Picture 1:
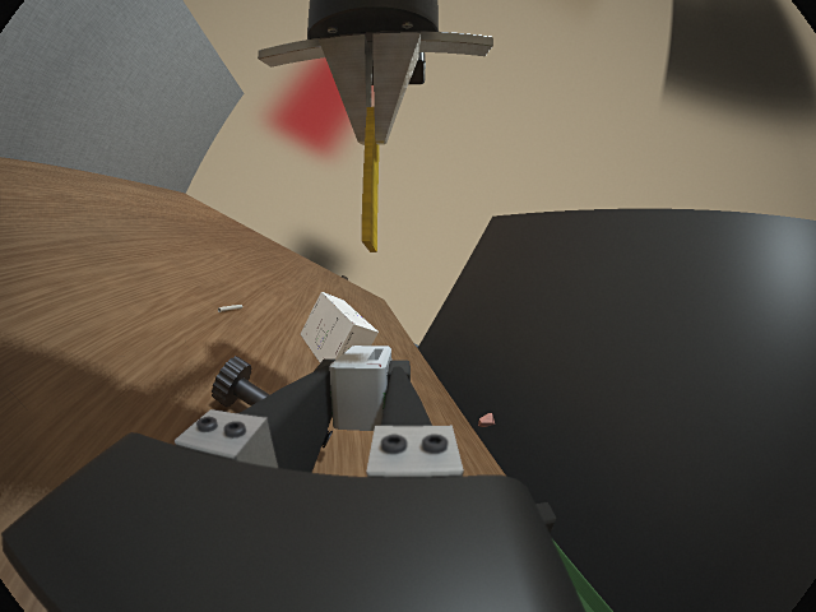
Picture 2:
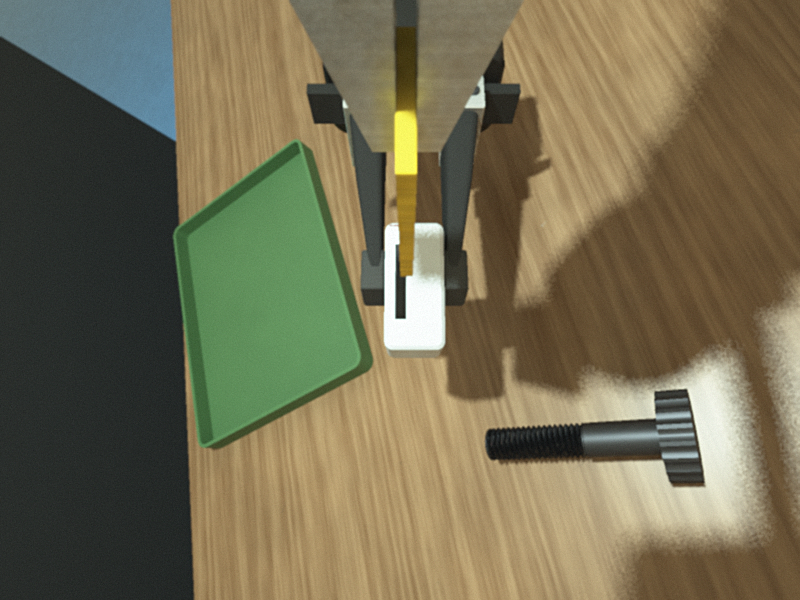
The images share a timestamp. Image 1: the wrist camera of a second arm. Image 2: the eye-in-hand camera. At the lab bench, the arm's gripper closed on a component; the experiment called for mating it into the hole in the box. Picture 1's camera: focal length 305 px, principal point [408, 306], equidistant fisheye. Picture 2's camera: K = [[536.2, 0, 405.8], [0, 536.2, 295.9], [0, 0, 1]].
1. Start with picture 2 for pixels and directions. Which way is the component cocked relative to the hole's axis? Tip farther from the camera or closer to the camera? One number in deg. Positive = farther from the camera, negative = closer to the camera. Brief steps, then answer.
If it were straight, the component would be seen about 20° from end-on
It's seen about 20° from end-on
Its rear end leans 20 - 20 = 0°
So: 0
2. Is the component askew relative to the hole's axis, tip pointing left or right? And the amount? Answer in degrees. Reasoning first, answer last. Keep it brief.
Tip at [406, 229]
50 mm back along its center line: [406, 144]
If it were straight, that would be at [406, 144]
The difference has a component of 0.0 px left
At about 4.85 px/mm, that's 0.0 / 4.85 = 0.0 mm
Its rear end leans asin(0.0 / 50) = 0° that way
So: 0 degrees
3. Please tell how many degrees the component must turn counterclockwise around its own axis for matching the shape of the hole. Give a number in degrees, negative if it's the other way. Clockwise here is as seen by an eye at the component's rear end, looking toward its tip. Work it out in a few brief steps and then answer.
Across its tip, its midline runs from [400, 229] to [412, 229]
Matched to the hole, that would run from [400, 229] to [412, 229]
So it's rolled about 0°
So: 0
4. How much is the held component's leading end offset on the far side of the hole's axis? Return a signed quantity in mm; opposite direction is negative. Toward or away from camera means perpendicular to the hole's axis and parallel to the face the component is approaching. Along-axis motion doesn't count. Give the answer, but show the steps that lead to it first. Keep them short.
Picture 2: tip at [406, 229], hole at [400, 281]
Picture 1: tip at [369, 247], hole at [376, 354]
Let g be the gap along the axis, d the offset away from picture 2's camera, and s the offset to the right in picture 2
s ≈ 2.5 mm
In picture 2 it looks 15.3 mm out along the axis: 0.26 g + 0.97 d - 0.02 s = 15.3
In picture 1 it looks 47.8 mm out along the axis: 0.98 g - 0.17 d + 0.01 s = 47.8
Solving: g = 49.2 mm, d = 2.6 mm
So: 2.6
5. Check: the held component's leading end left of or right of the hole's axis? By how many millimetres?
2.5 mm right
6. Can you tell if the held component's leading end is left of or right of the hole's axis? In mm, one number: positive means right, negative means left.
2.5
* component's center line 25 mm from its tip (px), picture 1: [371, 195]
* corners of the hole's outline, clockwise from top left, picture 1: [374, 348], [383, 348], [377, 360], [366, 360]
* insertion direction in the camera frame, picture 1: [0.00, 1.00, 0.02]
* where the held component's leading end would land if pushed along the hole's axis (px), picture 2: [407, 273]
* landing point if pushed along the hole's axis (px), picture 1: [370, 355]
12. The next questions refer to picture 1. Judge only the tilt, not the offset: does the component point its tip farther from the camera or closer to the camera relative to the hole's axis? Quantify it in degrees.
0 degrees
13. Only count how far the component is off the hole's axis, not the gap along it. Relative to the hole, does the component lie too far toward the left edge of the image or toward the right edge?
It lies too far toward the left edge.
